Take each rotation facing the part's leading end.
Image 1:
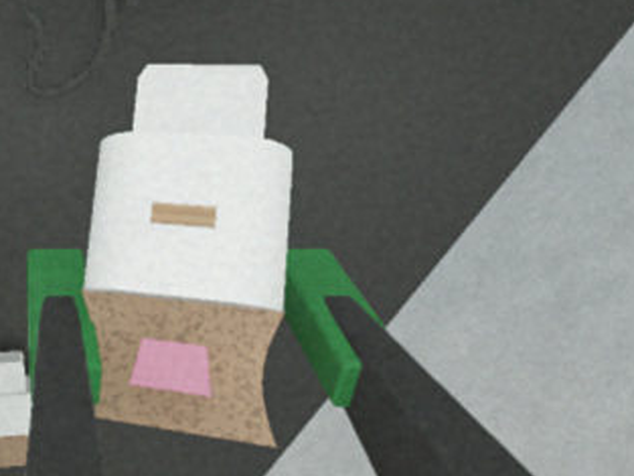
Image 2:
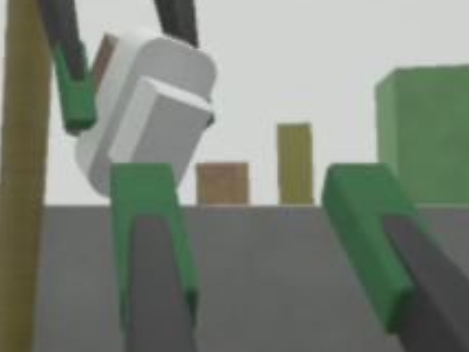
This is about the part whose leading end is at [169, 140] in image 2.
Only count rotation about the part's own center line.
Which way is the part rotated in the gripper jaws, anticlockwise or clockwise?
Clockwise
